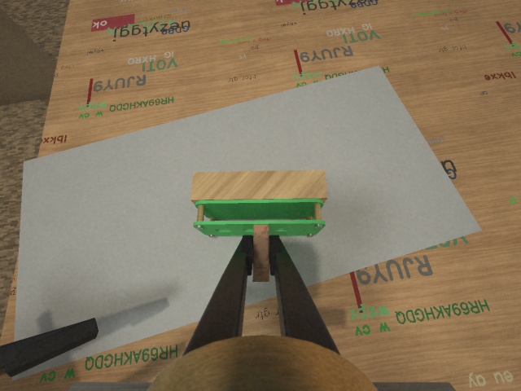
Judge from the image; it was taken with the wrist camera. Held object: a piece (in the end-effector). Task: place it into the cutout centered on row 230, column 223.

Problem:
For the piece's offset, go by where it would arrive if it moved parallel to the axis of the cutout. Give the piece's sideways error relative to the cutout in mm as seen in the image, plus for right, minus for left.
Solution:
+28.3 mm
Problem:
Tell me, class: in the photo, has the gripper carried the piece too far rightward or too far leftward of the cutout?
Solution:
It has carried it too far rightward.
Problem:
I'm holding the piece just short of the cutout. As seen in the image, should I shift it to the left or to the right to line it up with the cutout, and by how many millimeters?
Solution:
To the left, 28.3 mm
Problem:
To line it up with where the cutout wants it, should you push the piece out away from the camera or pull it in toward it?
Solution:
Push out
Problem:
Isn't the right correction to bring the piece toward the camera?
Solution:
No
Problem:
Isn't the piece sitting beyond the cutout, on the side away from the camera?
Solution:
No
